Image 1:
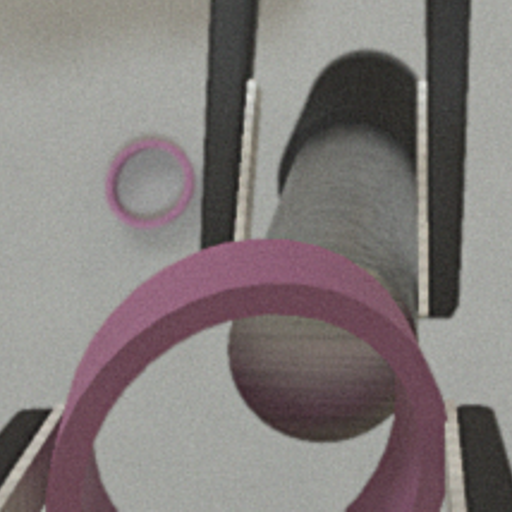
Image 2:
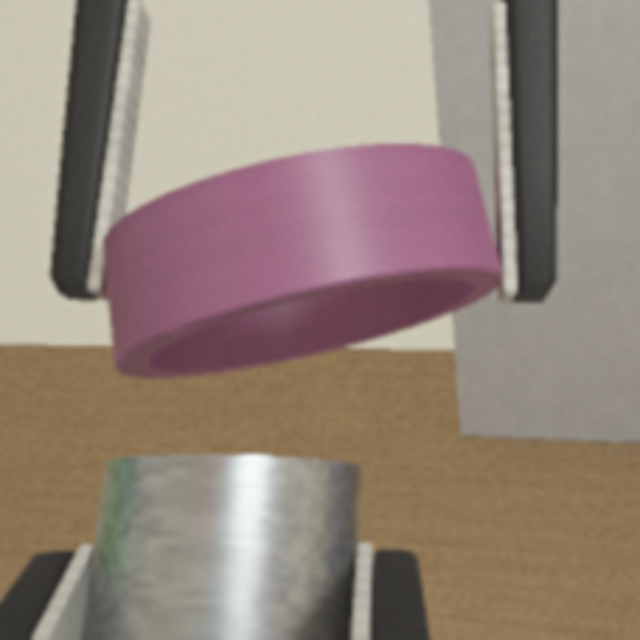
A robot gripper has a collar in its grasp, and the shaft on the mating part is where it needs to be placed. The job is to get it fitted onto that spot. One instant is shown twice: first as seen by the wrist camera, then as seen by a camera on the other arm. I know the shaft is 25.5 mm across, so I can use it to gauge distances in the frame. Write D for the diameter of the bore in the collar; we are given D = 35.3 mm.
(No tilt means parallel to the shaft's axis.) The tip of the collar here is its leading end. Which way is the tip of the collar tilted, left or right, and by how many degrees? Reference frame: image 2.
Right, 14 degrees
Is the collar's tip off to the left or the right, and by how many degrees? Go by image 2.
The right, 14°
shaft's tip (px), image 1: [323, 350]
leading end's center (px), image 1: [250, 413]
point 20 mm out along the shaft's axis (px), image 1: [305, 447]
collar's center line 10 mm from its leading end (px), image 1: [256, 465]
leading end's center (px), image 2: [315, 327]
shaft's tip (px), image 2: [235, 464]
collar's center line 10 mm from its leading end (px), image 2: [299, 235]
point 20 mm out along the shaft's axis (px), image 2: [252, 262]
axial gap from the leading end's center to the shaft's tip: 13 mm
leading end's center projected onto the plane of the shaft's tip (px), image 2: [308, 466]
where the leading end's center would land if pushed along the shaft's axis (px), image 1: [268, 352]
